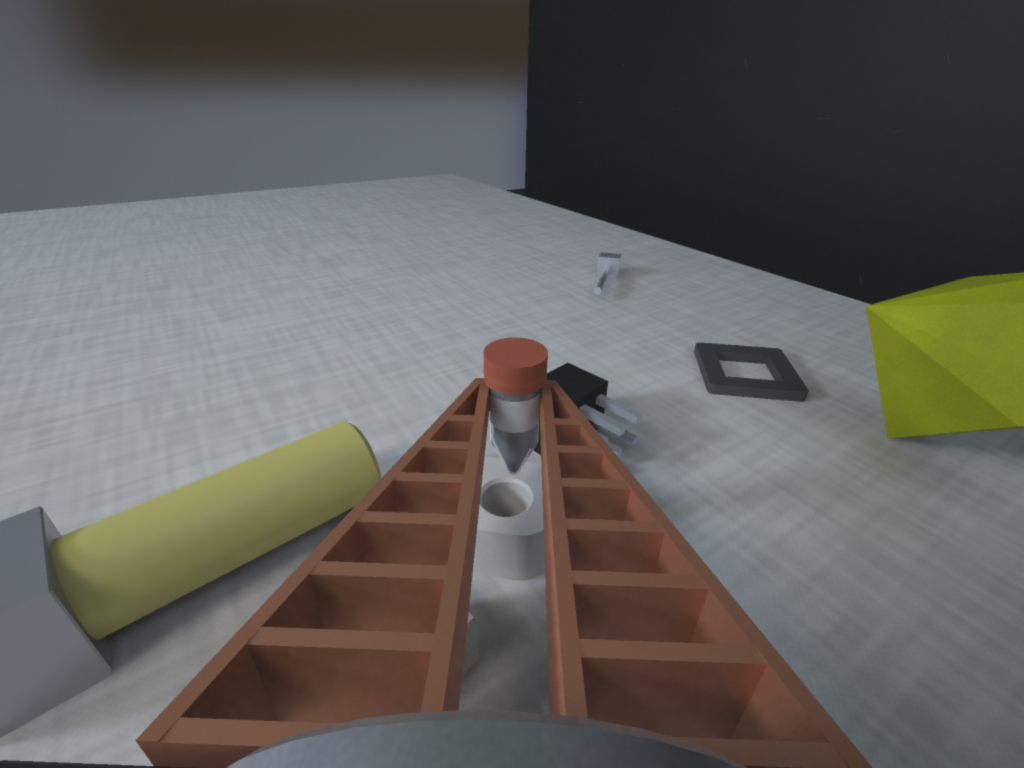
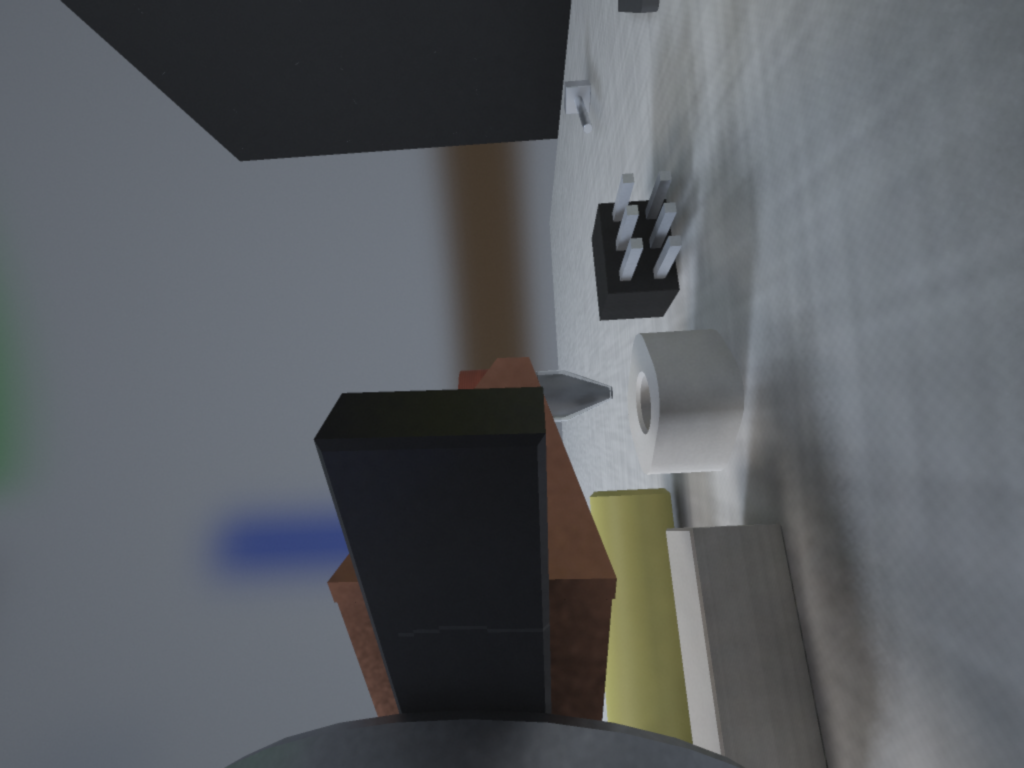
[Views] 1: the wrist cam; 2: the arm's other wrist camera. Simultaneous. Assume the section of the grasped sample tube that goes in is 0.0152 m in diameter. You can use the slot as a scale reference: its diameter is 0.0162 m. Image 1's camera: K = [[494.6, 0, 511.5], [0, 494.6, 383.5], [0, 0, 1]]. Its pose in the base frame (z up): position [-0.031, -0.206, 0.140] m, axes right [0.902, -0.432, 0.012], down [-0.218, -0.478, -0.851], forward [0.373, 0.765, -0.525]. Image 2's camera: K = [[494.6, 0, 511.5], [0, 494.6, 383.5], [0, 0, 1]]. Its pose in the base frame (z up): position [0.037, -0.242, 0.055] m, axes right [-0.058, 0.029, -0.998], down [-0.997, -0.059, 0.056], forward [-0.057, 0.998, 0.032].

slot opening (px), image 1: x=505, y=496
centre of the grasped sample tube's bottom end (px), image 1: x=513, y=471
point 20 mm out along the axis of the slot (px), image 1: x=506, y=449
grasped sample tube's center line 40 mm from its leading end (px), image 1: x=515, y=365
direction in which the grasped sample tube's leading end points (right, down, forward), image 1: [-0.01, 0.85, 0.53]
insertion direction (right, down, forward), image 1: [-0.01, 0.85, 0.53]
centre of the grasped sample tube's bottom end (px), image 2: x=611, y=392
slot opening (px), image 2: x=643, y=402
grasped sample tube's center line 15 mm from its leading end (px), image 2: x=561, y=395
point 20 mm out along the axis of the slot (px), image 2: x=574, y=406
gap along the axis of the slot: 8.7 mm
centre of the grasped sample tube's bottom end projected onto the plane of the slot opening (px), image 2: x=641, y=391
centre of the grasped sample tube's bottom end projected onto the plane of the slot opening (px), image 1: x=513, y=490

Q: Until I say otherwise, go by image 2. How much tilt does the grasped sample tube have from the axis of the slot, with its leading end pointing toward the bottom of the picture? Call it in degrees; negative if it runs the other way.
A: 0

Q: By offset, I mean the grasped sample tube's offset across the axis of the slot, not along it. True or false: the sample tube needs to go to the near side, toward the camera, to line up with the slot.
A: True

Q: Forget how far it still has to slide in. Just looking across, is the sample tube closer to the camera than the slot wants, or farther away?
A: farther away

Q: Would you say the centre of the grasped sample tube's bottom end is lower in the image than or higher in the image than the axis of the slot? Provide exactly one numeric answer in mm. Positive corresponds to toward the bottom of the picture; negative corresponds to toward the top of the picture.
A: -3.5
